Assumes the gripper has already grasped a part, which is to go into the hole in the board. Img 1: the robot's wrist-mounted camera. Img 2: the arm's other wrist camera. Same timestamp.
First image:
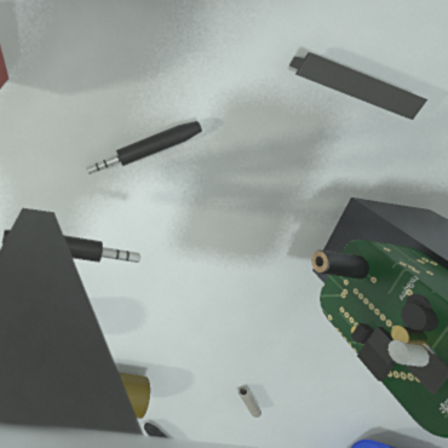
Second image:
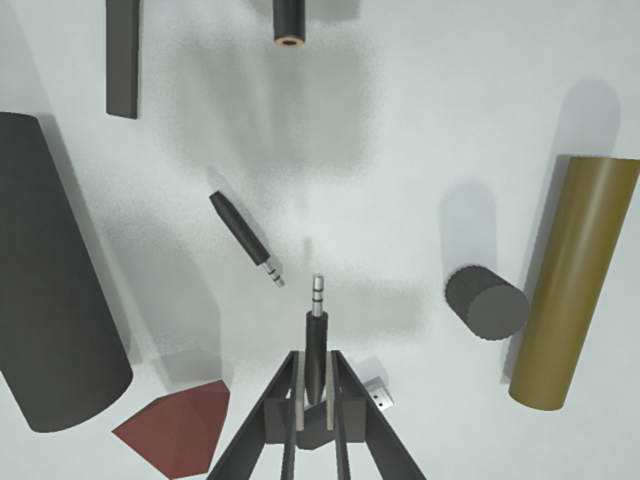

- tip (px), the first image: (139, 257)
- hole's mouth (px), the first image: (319, 261)
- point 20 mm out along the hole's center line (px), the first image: (265, 253)
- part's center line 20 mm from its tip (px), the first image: (83, 249)
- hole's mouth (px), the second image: (289, 42)
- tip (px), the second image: (318, 274)
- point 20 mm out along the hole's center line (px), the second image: (290, 125)
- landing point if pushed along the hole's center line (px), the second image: (320, 41)
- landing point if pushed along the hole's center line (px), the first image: (311, 281)
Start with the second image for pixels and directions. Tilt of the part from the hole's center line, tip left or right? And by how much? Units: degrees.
1 degree right
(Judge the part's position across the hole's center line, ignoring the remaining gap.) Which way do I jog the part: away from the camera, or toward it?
away
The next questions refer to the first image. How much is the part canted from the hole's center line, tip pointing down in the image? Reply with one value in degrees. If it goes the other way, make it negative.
1
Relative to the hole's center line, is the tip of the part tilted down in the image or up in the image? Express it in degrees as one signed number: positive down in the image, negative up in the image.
1
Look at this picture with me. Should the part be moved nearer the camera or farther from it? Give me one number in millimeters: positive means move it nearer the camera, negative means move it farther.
+3 mm
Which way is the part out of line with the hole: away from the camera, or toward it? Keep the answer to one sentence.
It is out of line away from the camera.
